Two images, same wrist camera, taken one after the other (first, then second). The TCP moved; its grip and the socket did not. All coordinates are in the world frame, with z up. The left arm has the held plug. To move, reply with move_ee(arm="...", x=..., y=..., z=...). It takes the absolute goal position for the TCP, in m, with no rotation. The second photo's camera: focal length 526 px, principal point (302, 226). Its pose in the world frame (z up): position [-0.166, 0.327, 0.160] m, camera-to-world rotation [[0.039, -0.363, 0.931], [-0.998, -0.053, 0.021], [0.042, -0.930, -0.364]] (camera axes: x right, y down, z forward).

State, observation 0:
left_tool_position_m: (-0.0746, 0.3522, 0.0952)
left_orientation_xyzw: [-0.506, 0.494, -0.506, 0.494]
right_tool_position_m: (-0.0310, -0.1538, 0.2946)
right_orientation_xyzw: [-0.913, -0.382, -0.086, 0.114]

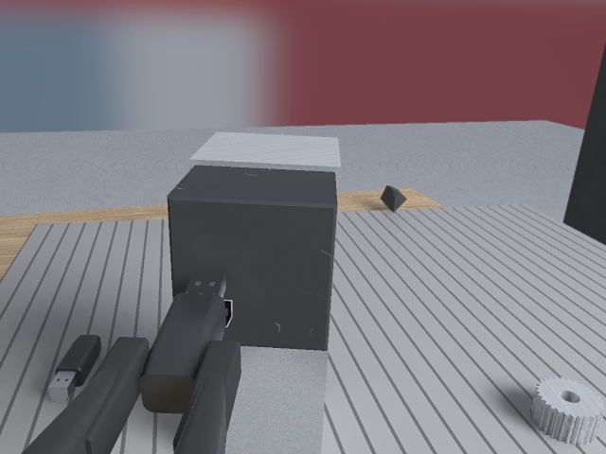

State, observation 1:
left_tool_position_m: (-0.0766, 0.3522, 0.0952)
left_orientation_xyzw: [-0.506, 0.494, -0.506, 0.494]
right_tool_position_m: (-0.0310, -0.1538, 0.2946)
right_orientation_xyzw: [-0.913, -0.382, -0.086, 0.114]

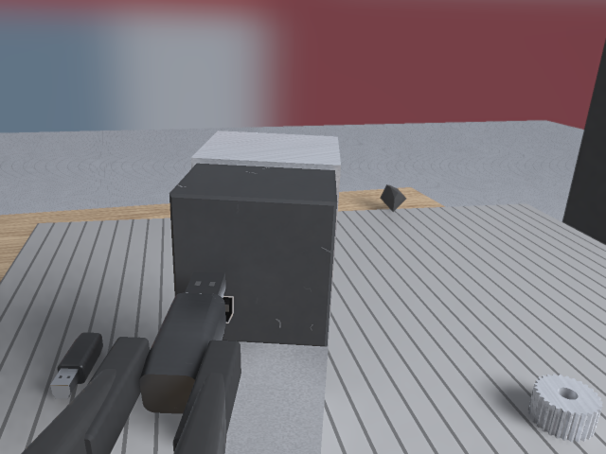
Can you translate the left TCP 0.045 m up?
move_ee(arm="left", x=-0.0766, y=0.3522, z=0.1402)
